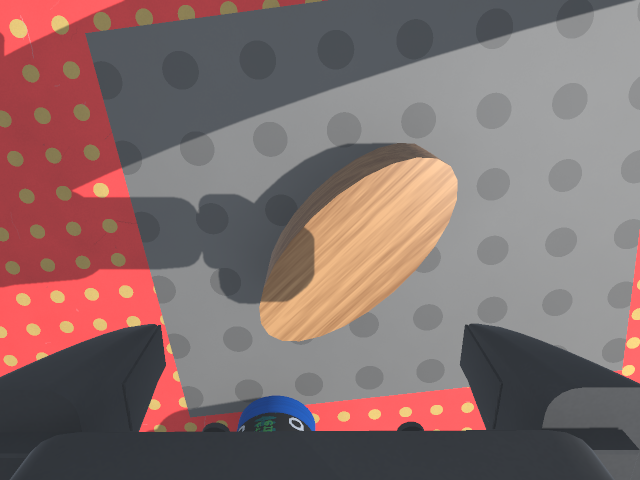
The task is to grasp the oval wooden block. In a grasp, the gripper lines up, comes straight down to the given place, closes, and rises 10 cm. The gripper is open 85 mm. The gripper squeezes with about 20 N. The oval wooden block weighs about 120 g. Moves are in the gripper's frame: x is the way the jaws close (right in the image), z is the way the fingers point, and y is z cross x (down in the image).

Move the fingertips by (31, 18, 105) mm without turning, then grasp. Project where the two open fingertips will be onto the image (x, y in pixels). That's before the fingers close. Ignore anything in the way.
(291, 261) and (455, 261)

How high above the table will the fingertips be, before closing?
15 mm

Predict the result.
A finger hits the oval wooden block on the way in.

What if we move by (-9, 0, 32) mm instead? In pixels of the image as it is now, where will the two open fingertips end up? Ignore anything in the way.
(166, 294) and (408, 294)

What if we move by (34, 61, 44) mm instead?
(294, 410) and (494, 409)

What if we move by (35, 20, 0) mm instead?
(289, 402) and (571, 401)

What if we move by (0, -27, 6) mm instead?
(159, 249) and (466, 249)
